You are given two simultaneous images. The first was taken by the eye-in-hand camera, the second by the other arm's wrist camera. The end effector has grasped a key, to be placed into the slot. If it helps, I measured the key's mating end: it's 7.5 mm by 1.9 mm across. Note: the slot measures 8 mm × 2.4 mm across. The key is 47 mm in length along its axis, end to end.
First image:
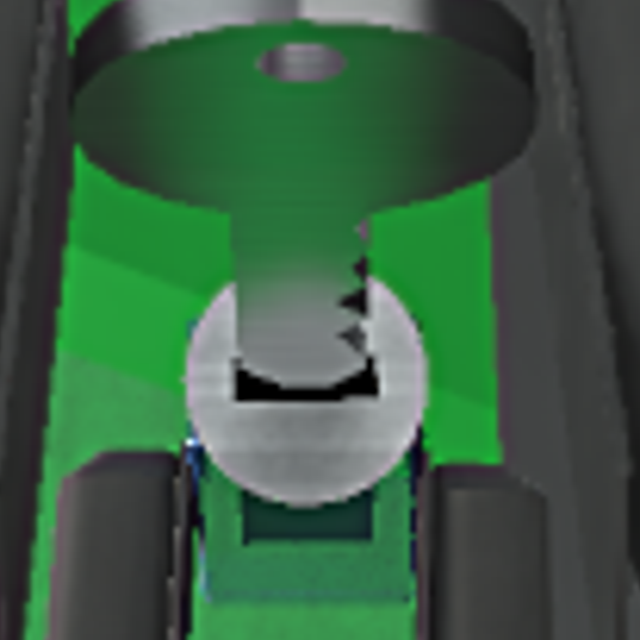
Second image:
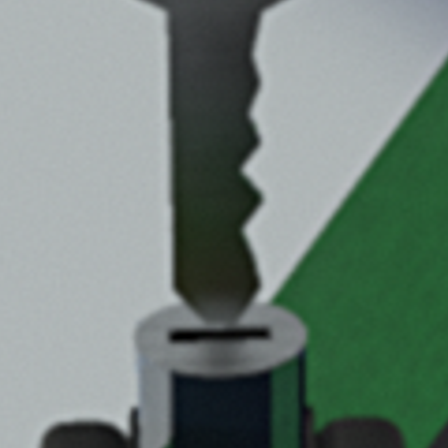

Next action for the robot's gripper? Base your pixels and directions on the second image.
It's lined up and straight, so slide it straight in.
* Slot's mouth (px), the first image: (305, 378)
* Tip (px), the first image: (308, 369)
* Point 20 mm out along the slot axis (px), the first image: (303, 237)
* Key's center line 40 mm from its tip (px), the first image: (302, 54)
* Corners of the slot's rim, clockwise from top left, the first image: (234, 357), (376, 355), (378, 399), (234, 401)
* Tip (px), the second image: (221, 319)
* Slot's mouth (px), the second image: (219, 335)
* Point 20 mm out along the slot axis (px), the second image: (217, 91)
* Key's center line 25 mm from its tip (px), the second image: (216, 10)
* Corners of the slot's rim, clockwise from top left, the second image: (168, 330), (269, 326), (272, 340), (169, 344)
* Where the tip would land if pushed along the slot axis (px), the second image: (221, 334)
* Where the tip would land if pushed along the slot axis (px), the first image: (308, 377)
